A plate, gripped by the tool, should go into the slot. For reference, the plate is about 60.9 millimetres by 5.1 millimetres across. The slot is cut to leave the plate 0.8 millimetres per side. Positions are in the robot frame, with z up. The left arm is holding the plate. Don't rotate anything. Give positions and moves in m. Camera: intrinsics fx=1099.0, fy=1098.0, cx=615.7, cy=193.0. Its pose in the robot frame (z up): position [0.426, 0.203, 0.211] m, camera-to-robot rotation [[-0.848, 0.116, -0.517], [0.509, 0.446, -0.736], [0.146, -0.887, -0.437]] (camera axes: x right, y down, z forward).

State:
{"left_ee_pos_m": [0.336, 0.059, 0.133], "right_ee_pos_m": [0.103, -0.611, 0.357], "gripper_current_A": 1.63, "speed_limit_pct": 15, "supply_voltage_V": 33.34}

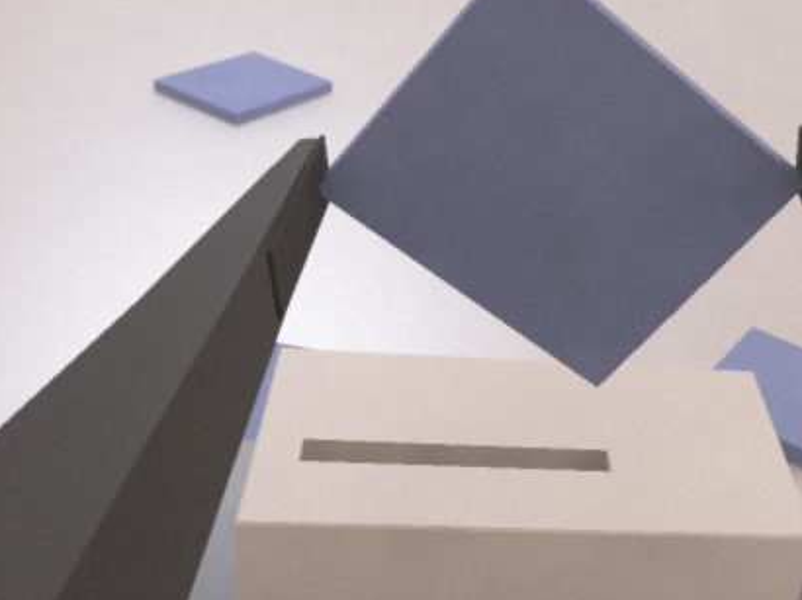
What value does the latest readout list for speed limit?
15%
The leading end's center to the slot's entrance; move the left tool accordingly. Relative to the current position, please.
[-0.008, -0.011, -0.049]
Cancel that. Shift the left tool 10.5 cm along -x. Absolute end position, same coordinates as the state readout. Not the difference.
[0.231, 0.059, 0.133]
